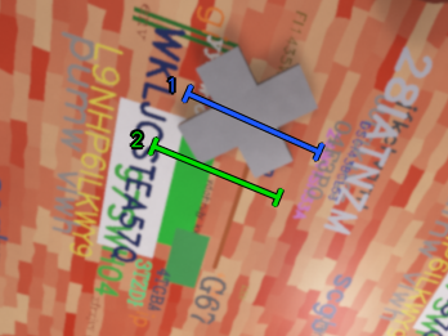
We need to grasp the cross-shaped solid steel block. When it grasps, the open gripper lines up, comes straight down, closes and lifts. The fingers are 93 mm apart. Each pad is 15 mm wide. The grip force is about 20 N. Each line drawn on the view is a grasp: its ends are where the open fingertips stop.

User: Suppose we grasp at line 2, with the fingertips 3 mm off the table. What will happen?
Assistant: A finger catches its edge, and pushes it aside.
